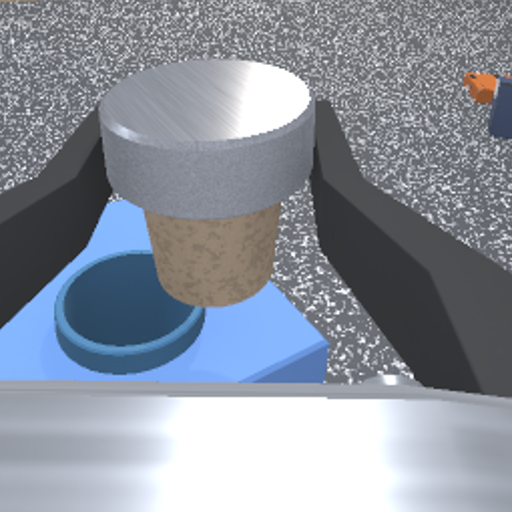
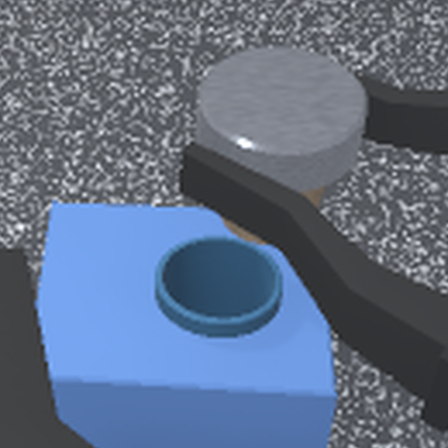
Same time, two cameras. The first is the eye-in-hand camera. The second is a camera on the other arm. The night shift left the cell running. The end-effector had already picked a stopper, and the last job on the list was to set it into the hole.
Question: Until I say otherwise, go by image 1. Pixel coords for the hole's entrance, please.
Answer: (132, 294)
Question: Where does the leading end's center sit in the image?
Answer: (215, 264)
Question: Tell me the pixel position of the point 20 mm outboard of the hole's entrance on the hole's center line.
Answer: (129, 213)
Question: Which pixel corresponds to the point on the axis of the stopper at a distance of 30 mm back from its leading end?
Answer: (209, 130)
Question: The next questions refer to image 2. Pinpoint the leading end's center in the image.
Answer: (266, 211)
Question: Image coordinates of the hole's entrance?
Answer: (218, 277)
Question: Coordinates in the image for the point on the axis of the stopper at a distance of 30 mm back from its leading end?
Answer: (279, 119)
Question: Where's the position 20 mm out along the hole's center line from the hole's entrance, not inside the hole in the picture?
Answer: (223, 216)
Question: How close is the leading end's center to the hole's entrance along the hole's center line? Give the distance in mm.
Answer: 10.3 mm
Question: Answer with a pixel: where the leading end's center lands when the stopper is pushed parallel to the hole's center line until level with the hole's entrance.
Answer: (263, 241)
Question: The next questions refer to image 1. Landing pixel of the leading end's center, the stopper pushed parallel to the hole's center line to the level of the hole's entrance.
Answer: (214, 305)
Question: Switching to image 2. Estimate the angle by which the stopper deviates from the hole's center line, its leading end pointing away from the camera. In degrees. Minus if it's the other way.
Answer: 4
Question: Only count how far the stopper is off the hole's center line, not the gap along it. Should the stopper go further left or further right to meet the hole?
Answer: left
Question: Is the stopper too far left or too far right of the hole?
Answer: right
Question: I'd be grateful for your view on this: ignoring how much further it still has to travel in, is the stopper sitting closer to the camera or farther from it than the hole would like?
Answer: farther
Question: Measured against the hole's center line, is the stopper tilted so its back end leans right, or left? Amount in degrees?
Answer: Right, 1°
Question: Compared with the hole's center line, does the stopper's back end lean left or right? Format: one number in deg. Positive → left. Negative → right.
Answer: -1
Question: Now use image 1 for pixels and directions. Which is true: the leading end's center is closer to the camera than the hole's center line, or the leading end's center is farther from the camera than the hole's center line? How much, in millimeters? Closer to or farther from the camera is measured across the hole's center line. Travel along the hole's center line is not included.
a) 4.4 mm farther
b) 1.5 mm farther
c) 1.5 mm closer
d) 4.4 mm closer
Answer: d
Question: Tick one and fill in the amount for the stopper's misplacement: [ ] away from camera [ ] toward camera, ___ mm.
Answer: Toward camera, 4.4 mm
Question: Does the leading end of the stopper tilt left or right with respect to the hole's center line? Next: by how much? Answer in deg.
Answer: Right, 4°
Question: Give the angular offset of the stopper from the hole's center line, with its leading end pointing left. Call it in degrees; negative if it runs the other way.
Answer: -4
